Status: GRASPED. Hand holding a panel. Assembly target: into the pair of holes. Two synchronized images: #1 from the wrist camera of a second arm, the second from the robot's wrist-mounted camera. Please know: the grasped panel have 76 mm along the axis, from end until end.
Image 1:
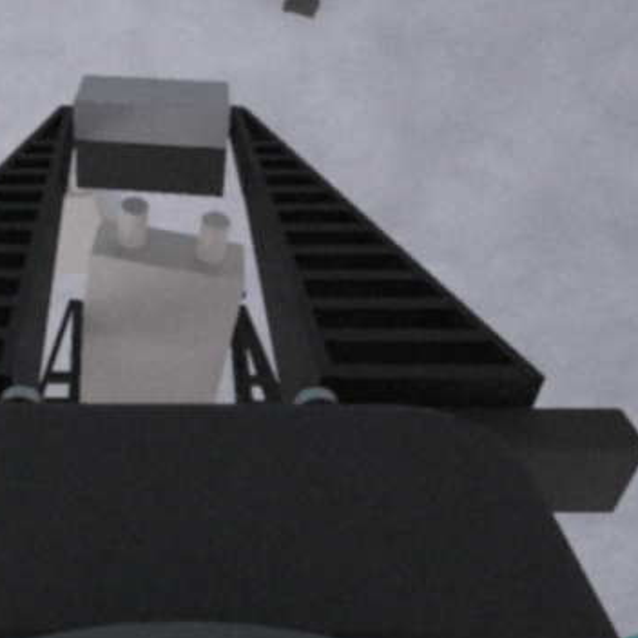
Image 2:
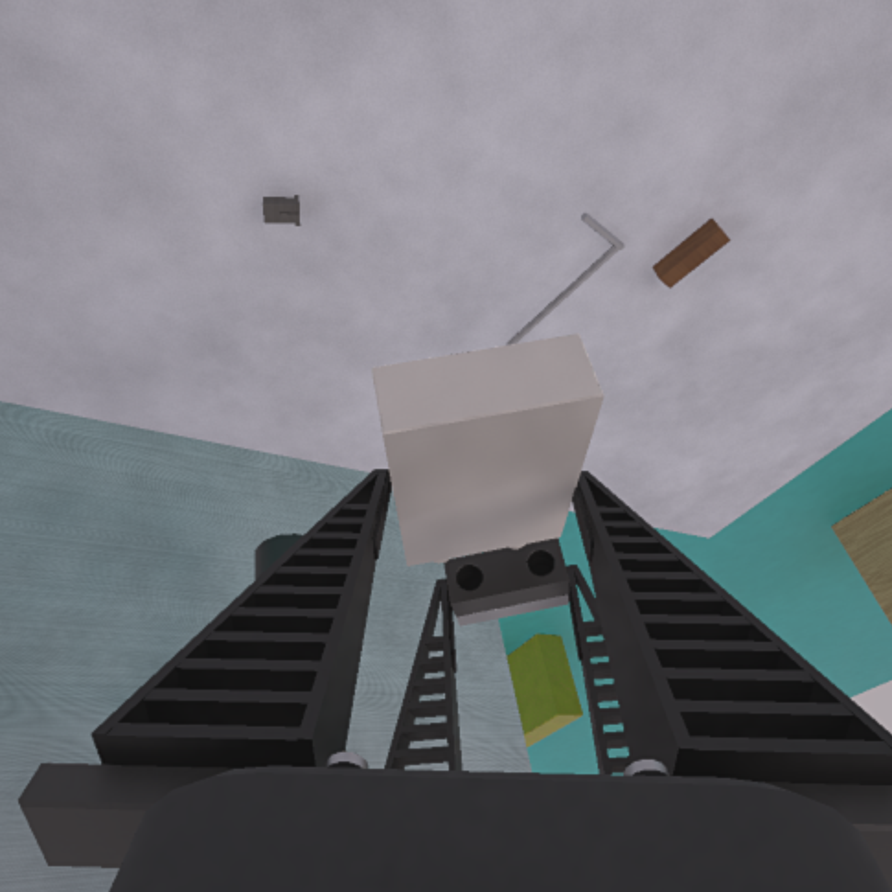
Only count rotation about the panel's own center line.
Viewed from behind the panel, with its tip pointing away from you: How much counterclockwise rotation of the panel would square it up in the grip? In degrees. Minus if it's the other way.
-12.4

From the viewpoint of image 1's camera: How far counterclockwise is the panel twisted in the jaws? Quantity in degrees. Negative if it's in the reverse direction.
-12.4
